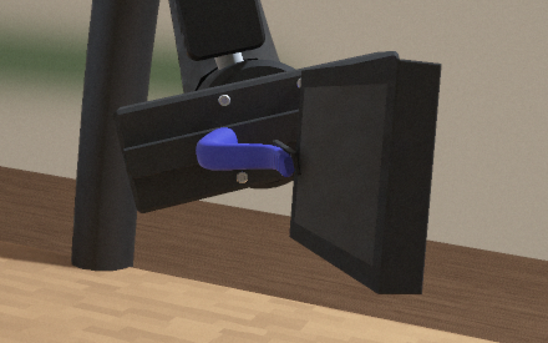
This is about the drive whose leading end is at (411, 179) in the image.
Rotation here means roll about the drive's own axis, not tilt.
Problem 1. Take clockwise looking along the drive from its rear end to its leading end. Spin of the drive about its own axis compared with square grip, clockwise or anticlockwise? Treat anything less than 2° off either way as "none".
anticlockwise

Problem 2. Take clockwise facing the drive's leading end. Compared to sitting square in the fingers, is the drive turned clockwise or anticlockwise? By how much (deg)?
clockwise, 17°

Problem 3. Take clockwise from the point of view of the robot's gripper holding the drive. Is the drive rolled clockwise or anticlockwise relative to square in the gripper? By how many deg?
anticlockwise, 17°

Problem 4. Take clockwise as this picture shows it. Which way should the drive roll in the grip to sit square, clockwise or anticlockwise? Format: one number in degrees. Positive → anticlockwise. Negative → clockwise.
17
